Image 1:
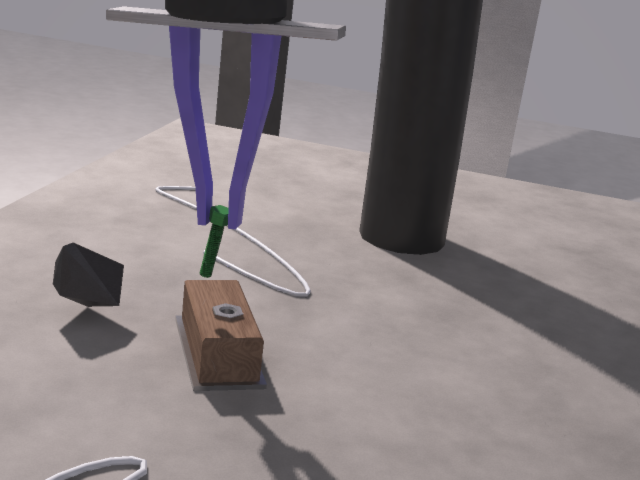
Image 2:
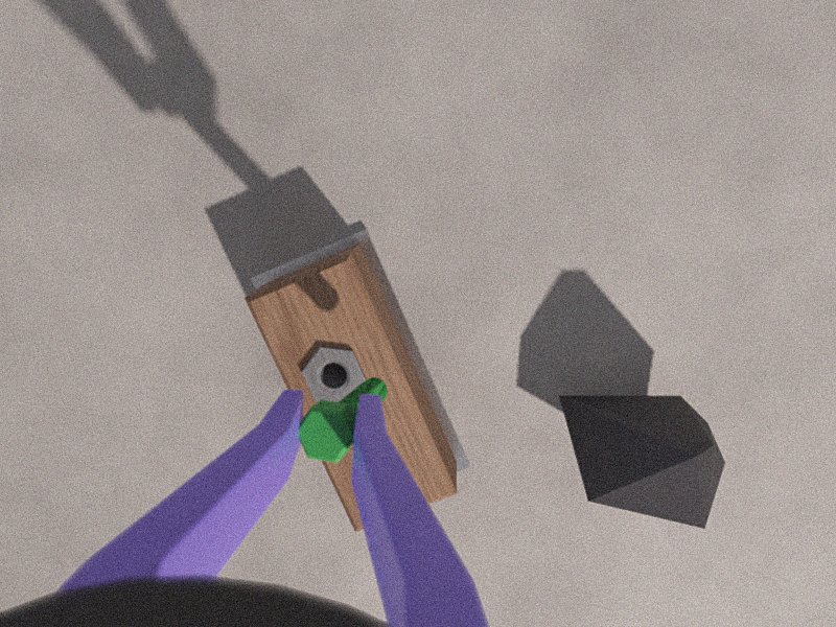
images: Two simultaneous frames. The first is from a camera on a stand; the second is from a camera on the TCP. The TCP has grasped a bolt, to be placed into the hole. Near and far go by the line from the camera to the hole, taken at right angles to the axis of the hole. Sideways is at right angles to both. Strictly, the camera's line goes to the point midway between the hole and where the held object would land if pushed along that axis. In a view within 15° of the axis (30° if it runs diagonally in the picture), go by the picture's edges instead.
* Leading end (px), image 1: (205, 274)
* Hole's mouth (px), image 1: (228, 310)
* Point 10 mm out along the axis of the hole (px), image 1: (229, 295)
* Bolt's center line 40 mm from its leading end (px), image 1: (220, 217)
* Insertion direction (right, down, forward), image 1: [-0.12, 0.93, 0.35]
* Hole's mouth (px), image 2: (333, 376)
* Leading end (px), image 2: (374, 390)
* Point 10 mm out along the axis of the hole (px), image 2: (328, 386)
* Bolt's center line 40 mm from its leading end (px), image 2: (330, 429)
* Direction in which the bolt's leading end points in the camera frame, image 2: [0.21, -0.14, 0.97]
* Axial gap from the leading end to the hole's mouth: 2.25 cm
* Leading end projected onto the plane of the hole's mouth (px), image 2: (381, 368)
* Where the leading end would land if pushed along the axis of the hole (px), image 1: (202, 307)
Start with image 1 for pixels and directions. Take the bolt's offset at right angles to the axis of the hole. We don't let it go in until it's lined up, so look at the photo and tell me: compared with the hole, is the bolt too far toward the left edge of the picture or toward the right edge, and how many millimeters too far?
Toward the left edge, 15.8 mm
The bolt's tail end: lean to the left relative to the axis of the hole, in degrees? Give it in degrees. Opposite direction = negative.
-9
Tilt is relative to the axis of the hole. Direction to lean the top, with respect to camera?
Away from the camera.
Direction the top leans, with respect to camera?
Toward the camera.
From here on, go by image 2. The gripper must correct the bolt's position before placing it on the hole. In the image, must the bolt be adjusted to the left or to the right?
To the left
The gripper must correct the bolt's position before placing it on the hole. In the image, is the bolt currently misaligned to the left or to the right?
To the right
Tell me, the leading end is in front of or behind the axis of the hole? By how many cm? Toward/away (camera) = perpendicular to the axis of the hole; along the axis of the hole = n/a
In front, 0.87 cm
